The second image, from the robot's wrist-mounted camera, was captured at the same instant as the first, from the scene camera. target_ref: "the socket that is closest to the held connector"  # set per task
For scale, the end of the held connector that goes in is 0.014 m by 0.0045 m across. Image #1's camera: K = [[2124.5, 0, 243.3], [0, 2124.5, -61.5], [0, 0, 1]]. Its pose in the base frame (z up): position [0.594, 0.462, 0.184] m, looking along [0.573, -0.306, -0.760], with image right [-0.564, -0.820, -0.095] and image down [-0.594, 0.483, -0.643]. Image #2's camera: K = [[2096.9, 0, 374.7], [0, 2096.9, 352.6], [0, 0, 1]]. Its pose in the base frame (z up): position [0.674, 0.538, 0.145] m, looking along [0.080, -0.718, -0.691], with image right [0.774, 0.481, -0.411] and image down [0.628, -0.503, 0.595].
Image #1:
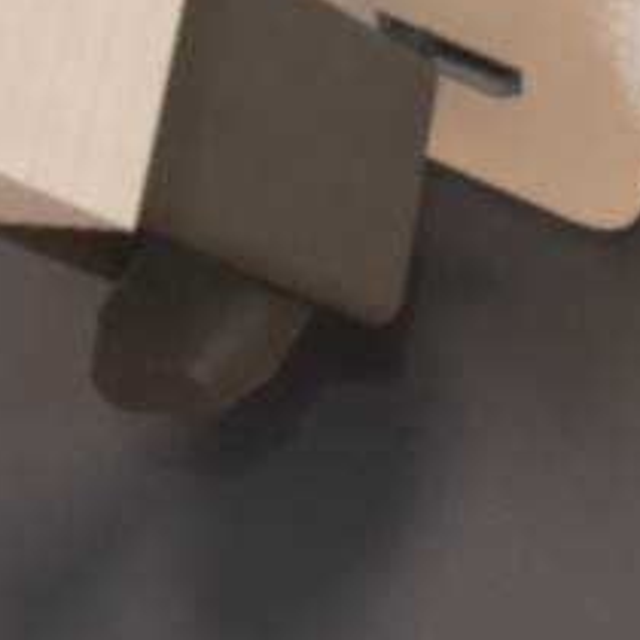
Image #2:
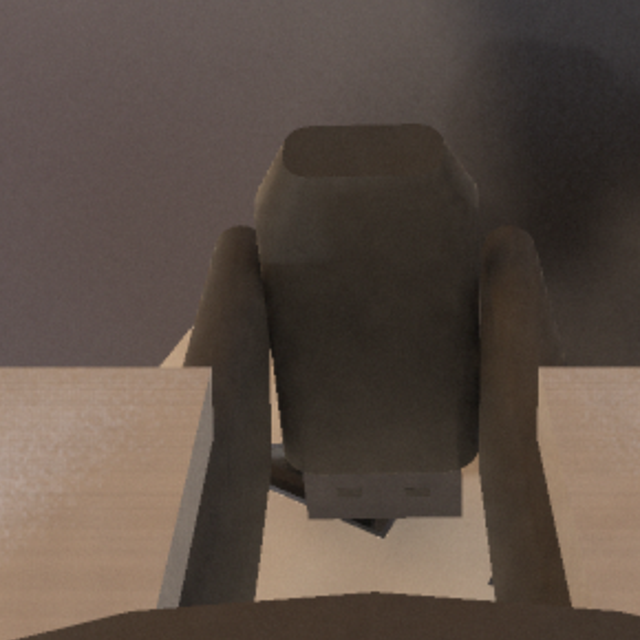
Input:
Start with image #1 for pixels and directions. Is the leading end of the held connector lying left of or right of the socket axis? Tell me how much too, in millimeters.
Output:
Left, 6.5 mm
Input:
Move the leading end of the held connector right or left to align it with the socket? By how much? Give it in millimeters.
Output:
Right, 6.5 mm
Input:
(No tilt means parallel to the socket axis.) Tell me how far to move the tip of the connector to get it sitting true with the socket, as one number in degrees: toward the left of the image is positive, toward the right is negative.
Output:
-2°
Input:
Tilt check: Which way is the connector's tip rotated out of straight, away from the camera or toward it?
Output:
The tip is rotated 12° away from the camera.
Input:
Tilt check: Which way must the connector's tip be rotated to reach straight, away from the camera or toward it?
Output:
The tip must be rotated 12° toward the camera.
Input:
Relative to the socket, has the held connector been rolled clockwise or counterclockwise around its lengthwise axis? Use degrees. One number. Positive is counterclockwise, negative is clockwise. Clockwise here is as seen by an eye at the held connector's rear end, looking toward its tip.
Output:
+24
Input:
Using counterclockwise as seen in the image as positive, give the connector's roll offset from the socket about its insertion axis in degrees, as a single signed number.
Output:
24
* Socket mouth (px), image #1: [449, 58]
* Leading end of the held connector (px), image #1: [375, 46]
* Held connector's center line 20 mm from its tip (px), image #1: [286, 184]
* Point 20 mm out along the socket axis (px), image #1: [345, 214]
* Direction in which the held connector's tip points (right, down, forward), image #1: [0.44, -0.58, 0.68]
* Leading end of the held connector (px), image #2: [385, 499]
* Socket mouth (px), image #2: [321, 484]
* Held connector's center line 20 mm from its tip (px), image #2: [376, 363]
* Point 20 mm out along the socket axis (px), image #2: [346, 330]
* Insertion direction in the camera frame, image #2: [-0.13, 0.71, 0.69]
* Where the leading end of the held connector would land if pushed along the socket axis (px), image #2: [381, 518]
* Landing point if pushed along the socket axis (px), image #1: [388, 27]
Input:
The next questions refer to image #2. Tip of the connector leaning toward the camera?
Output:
No
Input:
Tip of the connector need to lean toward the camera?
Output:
Yes
